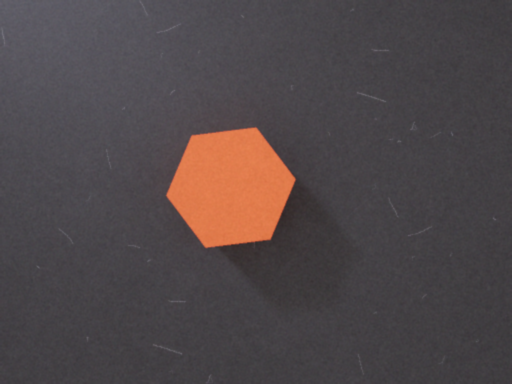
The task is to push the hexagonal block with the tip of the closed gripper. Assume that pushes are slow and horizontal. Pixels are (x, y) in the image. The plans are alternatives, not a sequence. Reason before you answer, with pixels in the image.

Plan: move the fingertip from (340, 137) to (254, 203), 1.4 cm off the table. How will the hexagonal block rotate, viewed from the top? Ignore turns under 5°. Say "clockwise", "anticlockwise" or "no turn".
Center of mass: (232, 188)
Looking along the push, its line passes 1.2 cm left of the center of mass.
Pushing on the left turns it clockwise.
Answer: clockwise

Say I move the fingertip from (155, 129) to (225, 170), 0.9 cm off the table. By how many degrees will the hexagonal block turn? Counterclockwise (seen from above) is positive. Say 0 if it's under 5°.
Center of mass: (232, 188)
Looking along the push, its line passes 0.6 cm left of the center of mass.
Pushing on the left turns it clockwise.
Answer: -19

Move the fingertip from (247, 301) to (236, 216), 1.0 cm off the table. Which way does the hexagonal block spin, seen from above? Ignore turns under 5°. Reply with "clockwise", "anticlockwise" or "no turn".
Center of mass: (232, 188)
The line of the push goes through the center of mass.
That leaves almost no lever to turn it.
Answer: no turn

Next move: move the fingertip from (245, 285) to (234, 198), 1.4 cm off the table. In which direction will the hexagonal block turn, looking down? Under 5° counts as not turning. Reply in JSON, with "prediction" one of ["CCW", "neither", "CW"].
Center of mass: (232, 188)
The line of the push goes through the center of mass.
That leaves almost no lever to turn it.
Answer: {"prediction": "neither"}

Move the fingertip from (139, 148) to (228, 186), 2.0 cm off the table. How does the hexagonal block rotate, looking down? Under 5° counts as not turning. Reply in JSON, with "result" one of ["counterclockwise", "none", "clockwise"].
Center of mass: (232, 188)
The line of the push goes through the center of mass.
That leaves almost no lever to turn it.
Answer: {"result": "none"}
